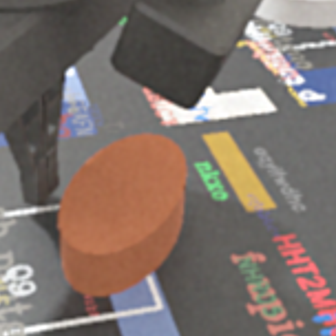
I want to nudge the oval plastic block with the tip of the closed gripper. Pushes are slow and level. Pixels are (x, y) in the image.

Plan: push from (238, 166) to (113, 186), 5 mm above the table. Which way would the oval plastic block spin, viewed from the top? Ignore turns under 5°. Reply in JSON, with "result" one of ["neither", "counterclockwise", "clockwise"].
{"result": "counterclockwise"}
